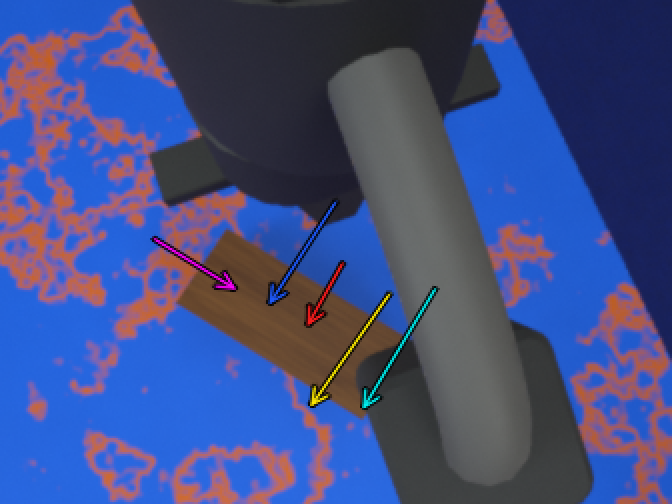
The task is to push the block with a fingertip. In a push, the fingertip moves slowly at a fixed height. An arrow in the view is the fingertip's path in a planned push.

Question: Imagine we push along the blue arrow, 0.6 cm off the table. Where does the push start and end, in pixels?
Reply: From (335, 202) to (270, 302)

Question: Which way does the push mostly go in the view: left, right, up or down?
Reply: down

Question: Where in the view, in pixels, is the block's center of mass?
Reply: (295, 325)

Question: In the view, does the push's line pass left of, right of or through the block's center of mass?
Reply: Left of it

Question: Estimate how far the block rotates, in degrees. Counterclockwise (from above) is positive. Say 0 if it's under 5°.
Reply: 25
